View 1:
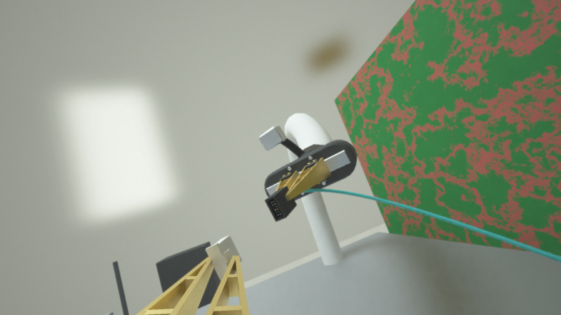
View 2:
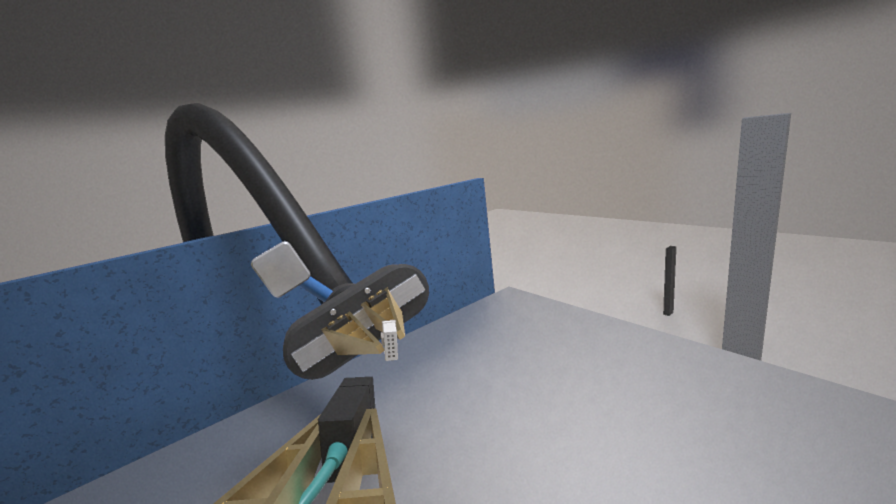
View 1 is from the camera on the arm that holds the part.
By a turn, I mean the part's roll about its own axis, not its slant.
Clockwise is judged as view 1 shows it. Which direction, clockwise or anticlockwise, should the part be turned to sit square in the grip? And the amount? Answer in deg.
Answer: 26° clockwise
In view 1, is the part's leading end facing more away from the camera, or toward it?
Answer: Away
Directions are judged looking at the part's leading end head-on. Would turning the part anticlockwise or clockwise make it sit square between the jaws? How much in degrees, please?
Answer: 26° anticlockwise
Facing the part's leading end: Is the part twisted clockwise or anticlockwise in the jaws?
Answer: Clockwise
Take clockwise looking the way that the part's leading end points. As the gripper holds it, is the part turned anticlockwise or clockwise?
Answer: Anticlockwise
